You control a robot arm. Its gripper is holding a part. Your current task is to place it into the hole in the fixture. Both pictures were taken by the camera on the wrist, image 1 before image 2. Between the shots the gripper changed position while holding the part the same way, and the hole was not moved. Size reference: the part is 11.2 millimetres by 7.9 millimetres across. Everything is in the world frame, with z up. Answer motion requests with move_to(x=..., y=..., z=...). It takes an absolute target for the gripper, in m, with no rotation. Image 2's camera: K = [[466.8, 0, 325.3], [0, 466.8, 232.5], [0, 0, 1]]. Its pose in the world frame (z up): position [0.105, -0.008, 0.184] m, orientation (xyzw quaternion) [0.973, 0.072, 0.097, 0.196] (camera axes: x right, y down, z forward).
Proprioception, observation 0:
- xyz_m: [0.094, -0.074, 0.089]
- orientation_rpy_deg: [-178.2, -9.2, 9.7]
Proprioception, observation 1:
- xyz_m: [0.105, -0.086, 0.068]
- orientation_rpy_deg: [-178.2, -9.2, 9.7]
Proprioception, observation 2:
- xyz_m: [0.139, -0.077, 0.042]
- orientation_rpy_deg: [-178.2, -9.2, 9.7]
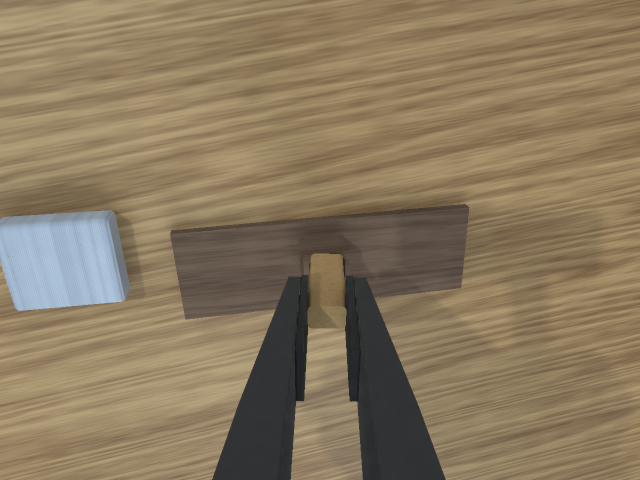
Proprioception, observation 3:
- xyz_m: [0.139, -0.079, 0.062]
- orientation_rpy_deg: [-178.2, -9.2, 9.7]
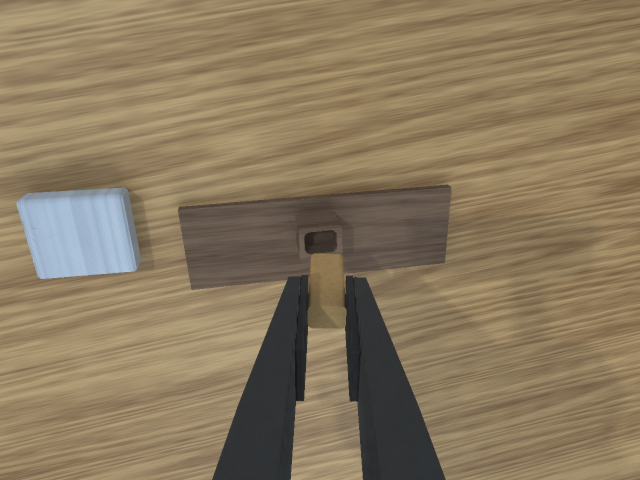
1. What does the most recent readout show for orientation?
[-178.2, -9.2, 9.7]
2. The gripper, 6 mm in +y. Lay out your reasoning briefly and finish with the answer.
Now at [0.139, -0.079, 0.062]
Move by [0.000, 0.006, 0.000]
x: 0.139 + 0.000 = 0.139
y: -0.079 + 0.006 = -0.073
z: 0.062 + 0.000 = 0.062
So: move_to(x=0.139, y=-0.073, z=0.062)
